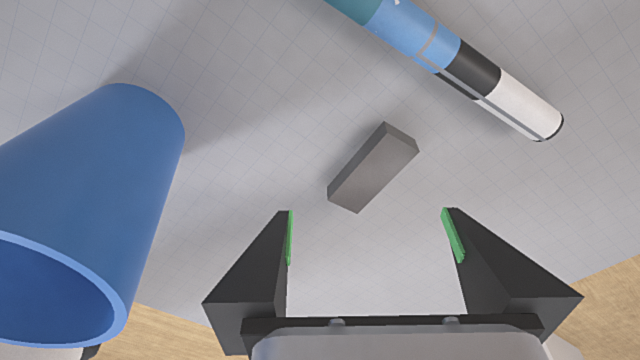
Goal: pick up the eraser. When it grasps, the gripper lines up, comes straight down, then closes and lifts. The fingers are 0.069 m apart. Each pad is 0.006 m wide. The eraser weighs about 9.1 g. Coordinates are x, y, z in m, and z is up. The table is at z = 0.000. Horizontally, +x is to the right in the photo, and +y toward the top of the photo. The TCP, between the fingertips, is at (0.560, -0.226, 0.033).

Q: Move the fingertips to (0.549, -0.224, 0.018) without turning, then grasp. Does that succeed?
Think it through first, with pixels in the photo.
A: Open fingertips: (272, 188) and (411, 186)
Their height above the table: 0.018 m
Way in: clear.
Between the pads: nothing. They close 0.007 m short of it.
Answer: No
